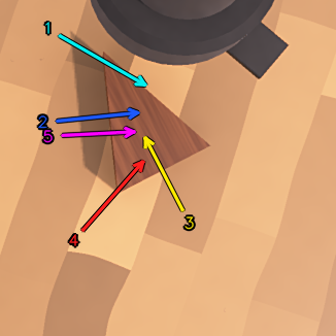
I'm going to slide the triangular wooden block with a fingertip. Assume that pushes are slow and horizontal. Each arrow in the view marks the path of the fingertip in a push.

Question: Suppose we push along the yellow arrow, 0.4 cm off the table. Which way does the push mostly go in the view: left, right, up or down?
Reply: up

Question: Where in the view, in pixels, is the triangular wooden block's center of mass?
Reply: (142, 130)

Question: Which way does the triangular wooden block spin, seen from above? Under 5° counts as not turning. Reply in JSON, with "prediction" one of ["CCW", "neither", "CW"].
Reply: {"prediction": "neither"}
